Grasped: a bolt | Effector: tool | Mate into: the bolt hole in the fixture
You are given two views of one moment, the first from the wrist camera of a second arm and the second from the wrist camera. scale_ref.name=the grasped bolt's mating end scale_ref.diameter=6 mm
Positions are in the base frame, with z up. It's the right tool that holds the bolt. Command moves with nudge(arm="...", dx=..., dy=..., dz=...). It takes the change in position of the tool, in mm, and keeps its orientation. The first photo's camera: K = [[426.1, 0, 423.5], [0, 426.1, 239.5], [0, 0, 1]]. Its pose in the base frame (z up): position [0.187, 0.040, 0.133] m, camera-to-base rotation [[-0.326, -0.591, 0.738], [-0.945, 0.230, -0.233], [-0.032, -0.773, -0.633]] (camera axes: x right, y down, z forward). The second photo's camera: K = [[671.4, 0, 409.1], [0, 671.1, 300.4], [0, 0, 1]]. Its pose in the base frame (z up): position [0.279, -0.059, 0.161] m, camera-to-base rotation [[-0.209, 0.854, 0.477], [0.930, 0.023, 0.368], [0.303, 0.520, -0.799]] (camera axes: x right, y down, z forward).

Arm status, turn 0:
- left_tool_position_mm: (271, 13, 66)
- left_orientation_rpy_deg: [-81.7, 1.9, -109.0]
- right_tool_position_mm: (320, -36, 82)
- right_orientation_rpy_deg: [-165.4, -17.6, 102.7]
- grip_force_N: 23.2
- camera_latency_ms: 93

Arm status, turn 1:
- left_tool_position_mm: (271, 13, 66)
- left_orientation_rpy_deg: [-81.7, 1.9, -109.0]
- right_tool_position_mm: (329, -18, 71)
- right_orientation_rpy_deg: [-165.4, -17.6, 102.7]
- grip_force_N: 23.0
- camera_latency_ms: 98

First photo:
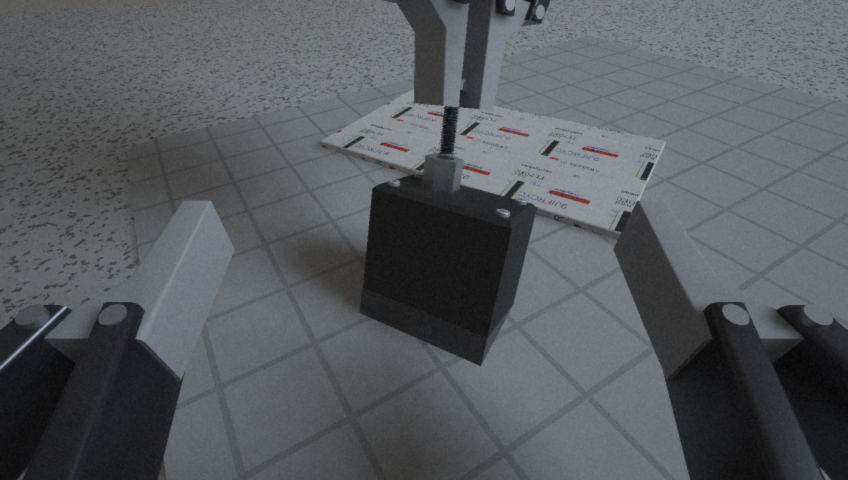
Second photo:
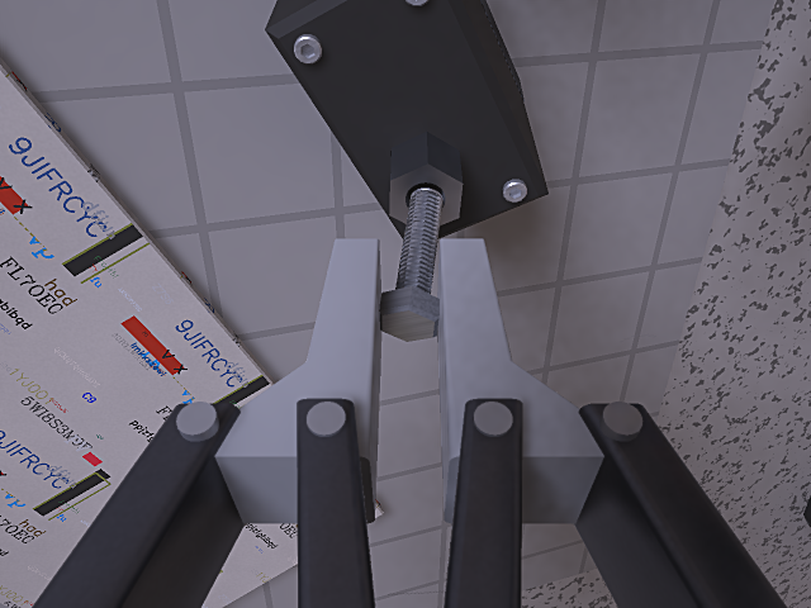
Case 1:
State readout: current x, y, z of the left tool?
(271, 13, 66)
